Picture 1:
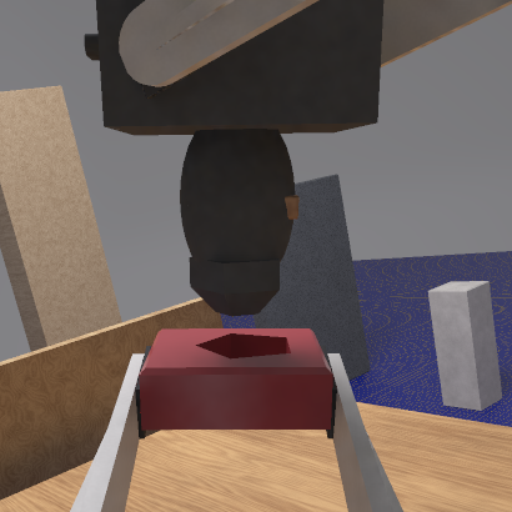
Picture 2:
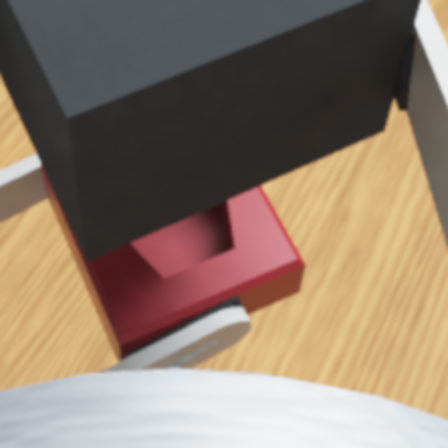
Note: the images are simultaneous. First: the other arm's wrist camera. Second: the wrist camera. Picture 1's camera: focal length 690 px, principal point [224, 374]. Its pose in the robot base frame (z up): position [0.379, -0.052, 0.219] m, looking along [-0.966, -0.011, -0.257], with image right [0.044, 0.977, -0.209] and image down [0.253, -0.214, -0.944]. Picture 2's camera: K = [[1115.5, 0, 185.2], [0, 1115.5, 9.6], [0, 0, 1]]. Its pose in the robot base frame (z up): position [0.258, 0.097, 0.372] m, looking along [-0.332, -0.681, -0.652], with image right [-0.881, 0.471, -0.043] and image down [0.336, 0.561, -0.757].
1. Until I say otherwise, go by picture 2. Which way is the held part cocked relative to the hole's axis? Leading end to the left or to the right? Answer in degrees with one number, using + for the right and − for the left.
0
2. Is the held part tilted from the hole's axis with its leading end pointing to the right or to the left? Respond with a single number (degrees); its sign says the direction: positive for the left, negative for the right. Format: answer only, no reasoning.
0
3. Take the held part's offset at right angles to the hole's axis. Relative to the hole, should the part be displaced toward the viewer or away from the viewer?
Toward the viewer
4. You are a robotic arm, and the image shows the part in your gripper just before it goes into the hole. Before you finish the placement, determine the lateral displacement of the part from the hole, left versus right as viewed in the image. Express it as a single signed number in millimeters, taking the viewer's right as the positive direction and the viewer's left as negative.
-2.0 mm
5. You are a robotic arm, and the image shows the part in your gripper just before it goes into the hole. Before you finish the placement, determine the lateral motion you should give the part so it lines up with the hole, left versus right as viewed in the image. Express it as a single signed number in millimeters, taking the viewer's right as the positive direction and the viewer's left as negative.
+2.0 mm
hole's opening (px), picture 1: [246, 345]
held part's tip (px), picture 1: [238, 311]
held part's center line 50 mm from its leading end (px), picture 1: [236, 114]
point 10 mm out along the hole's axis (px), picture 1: [246, 309]
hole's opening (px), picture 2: [177, 218]
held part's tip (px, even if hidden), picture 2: [168, 191]
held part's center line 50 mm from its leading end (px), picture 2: [167, 55]
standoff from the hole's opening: 9.7 mm
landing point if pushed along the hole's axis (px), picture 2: [168, 212]
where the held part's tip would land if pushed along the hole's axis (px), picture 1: [238, 346]
